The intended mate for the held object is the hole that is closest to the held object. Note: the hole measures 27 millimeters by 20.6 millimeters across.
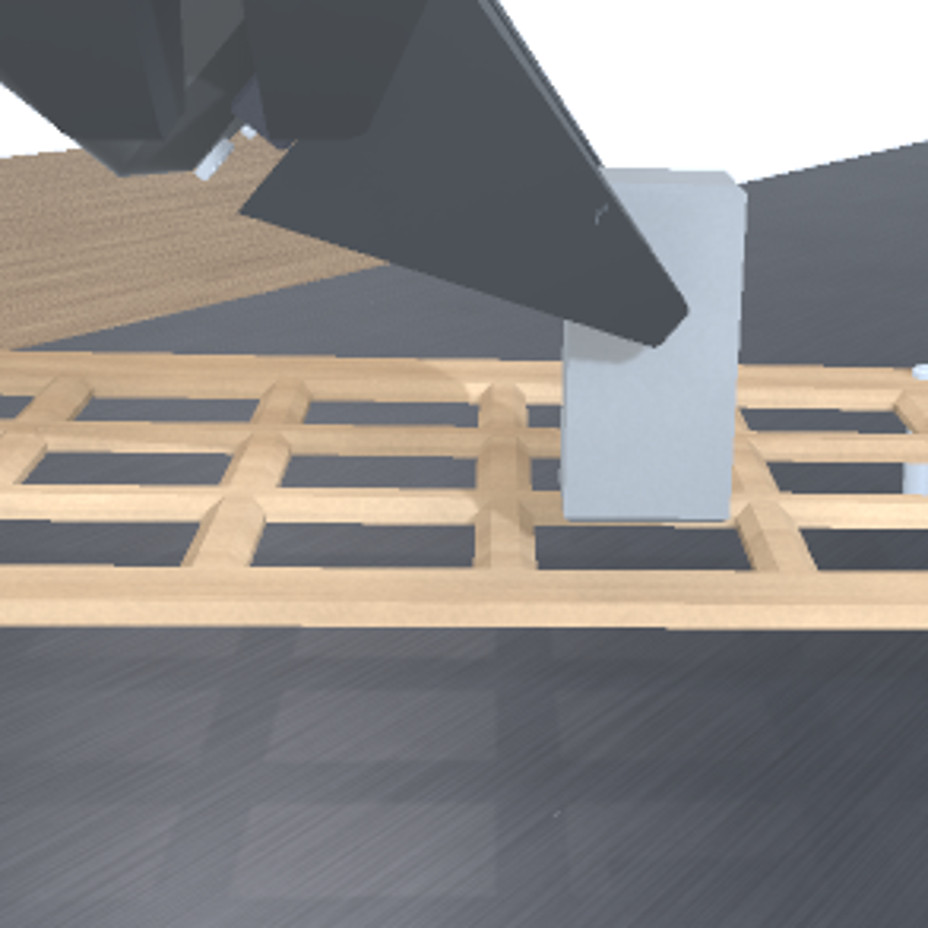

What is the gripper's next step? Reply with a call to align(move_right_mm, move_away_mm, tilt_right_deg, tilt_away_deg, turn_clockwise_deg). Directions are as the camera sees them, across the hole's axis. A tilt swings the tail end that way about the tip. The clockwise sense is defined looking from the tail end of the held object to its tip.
align(0.2, 0.0, 0, 0, 0)

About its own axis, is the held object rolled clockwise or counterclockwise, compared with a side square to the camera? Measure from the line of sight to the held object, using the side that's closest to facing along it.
Counterclockwise

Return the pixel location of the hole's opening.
[642, 533]

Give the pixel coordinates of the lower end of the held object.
[641, 505]

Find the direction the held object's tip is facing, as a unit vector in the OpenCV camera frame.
[-0.04, 0.96, 0.26]

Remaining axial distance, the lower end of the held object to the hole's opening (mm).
3.7 mm

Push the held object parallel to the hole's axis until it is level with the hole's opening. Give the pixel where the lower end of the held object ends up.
[640, 533]
